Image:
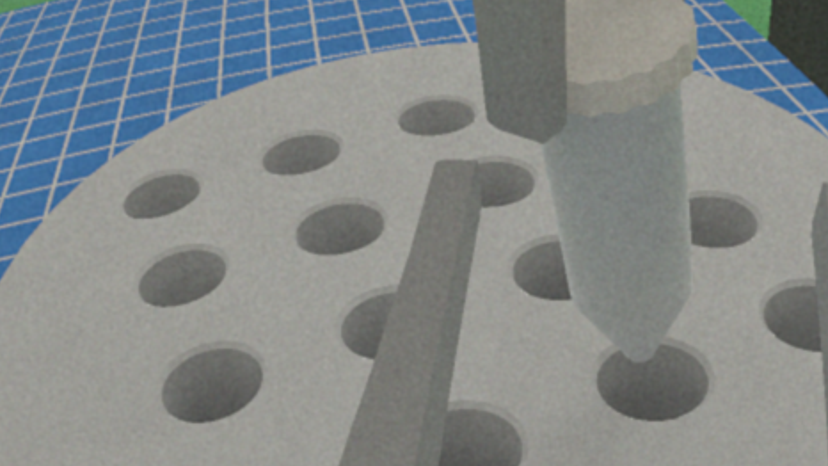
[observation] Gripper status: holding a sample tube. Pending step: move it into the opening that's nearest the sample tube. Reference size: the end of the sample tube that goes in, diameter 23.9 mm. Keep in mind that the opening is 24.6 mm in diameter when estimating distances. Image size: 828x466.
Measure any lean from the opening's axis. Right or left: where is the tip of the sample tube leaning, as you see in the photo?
right
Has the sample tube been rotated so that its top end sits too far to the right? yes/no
no
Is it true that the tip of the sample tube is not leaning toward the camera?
Yes
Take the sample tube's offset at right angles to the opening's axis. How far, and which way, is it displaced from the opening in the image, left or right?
3 mm left
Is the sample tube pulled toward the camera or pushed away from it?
pulled
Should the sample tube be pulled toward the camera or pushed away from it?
pushed
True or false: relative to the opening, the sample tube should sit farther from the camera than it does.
True
